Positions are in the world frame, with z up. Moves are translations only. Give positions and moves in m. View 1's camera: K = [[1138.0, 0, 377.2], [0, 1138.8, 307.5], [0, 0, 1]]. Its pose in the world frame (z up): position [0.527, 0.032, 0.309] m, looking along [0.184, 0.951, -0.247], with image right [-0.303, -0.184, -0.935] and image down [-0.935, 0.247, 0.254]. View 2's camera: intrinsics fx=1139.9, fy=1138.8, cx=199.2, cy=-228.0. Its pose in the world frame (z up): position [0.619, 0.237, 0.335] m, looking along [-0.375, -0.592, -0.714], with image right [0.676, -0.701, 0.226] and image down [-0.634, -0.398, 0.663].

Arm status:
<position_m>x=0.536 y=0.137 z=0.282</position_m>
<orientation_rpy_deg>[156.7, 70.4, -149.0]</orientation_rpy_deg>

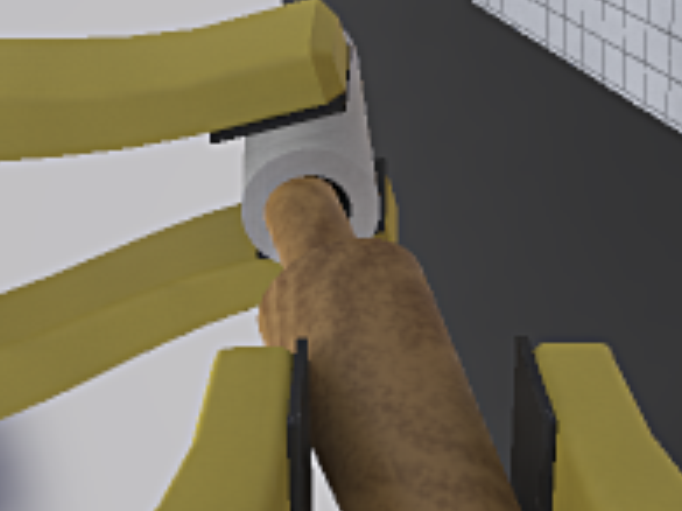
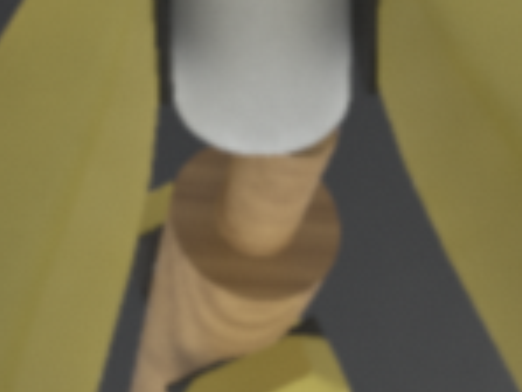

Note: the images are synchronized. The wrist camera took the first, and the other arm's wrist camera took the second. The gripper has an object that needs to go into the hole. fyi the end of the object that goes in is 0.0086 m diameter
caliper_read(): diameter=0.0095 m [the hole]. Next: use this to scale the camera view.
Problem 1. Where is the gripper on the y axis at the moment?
0.137 m
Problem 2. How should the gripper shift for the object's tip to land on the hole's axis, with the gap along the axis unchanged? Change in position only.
x=-0.002 y=0.002 z=-0.001
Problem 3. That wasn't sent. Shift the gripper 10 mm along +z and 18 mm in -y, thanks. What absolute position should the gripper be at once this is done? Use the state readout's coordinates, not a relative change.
x=0.536 y=0.119 z=0.292
